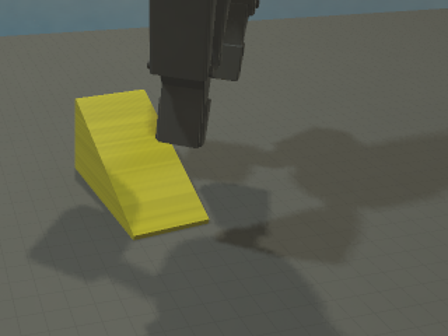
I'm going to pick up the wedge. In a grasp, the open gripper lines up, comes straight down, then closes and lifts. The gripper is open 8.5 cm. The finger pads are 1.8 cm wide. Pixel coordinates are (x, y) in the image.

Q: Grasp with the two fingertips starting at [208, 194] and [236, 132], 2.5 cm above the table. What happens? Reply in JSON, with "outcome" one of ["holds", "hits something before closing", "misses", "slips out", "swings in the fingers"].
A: {"outcome": "misses"}
